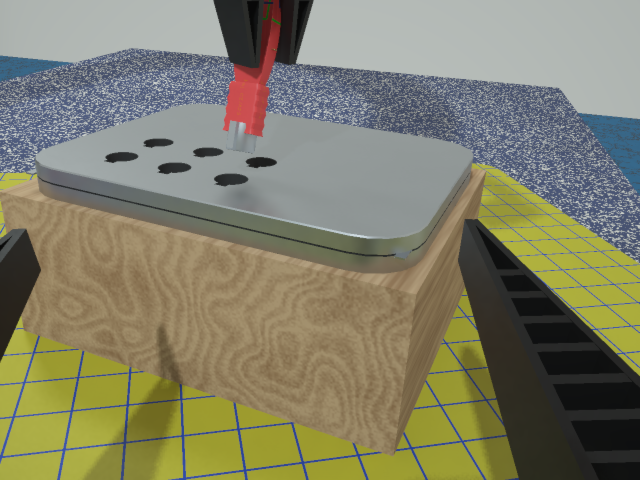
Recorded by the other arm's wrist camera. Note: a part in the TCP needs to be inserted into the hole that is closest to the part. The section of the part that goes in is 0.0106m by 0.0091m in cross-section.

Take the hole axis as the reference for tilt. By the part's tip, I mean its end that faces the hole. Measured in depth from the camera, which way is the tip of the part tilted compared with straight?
Toward the camera
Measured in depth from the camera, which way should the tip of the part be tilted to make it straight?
Away from the camera
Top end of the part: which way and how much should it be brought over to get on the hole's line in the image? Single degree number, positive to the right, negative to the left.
-9°
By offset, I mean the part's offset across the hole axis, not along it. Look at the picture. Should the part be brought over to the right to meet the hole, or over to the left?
left
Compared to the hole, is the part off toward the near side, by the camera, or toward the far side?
Toward the far side, 3.9 mm.
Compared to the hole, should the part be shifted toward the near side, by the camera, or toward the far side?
Toward the near side, 3.9 mm.
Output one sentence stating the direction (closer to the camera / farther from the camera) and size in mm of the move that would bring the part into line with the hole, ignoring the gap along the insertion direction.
Move it 3.9 mm closer to the camera.
